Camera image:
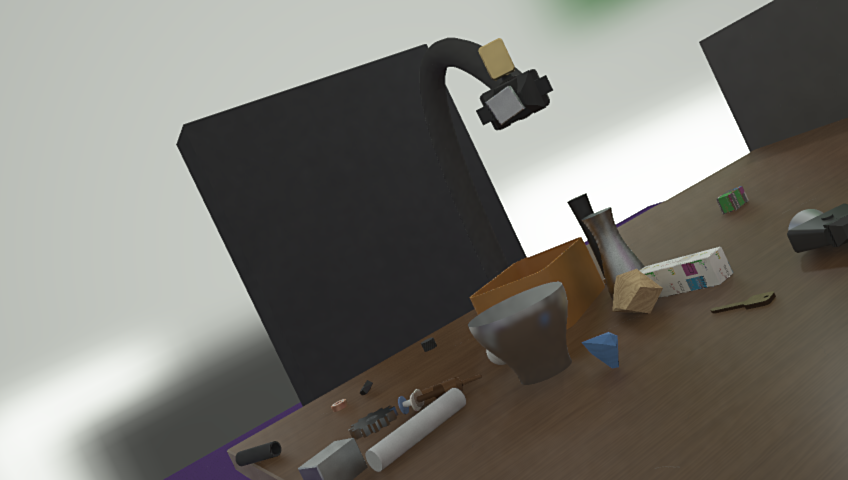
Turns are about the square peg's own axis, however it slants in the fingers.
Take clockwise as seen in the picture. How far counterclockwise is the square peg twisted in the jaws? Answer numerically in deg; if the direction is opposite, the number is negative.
+9

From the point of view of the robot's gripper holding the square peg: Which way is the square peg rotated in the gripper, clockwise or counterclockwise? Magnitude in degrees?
9° clockwise

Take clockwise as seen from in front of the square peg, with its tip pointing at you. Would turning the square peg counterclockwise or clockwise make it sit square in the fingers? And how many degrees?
9° clockwise
